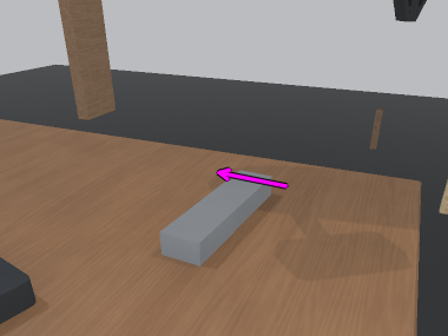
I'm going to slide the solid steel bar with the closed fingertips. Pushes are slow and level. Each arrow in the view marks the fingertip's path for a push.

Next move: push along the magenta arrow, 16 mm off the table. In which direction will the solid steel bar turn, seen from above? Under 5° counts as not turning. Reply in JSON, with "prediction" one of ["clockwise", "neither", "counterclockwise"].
{"prediction": "counterclockwise"}
